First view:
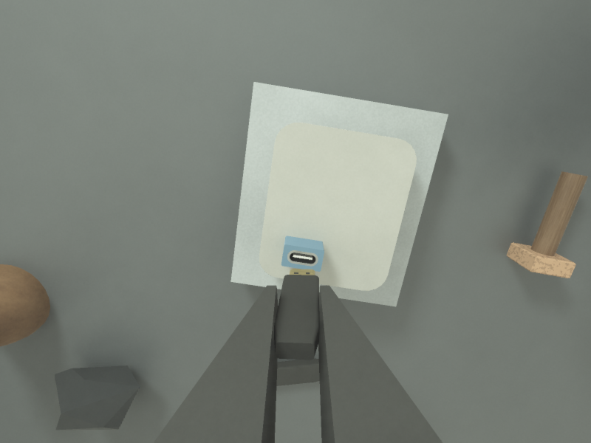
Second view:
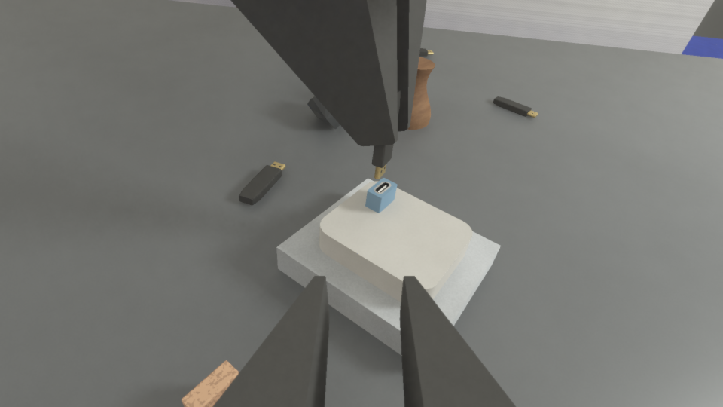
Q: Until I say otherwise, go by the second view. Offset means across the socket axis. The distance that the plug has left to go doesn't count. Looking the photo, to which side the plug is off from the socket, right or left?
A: Left

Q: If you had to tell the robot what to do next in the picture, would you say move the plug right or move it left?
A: I'd say move it right.

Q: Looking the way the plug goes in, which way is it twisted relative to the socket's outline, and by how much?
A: Counterclockwise, 9°

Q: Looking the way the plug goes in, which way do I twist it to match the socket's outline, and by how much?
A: Clockwise, 9°

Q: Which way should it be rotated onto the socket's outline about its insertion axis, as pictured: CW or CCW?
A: CW

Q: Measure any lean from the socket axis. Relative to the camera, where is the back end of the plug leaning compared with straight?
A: Away from the camera

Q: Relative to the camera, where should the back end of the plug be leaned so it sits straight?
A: Toward the camera

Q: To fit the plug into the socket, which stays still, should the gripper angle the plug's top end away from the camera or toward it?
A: Angle the top end 3 degrees toward the camera.

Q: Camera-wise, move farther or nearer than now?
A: Nearer

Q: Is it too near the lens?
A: No

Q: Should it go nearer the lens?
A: Yes
